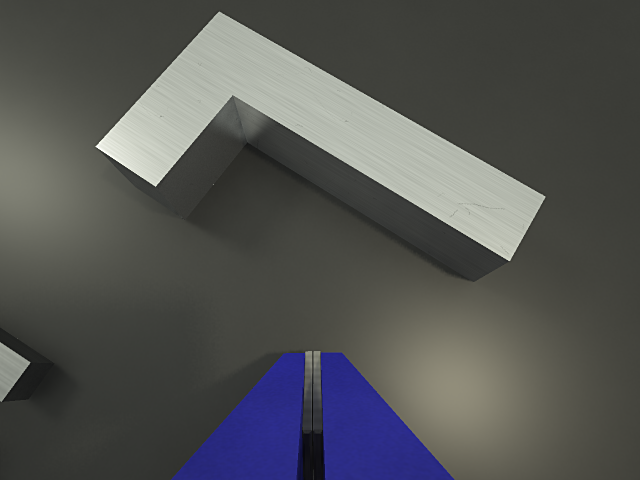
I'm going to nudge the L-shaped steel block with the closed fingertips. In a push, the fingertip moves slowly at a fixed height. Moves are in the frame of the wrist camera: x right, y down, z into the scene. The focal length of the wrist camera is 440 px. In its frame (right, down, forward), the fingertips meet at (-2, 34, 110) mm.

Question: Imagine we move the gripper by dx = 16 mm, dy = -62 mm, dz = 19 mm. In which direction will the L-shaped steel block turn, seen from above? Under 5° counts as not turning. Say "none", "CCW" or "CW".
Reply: CCW

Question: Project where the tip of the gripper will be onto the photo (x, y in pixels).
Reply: (370, 147)

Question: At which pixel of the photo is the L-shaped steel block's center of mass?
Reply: (307, 147)
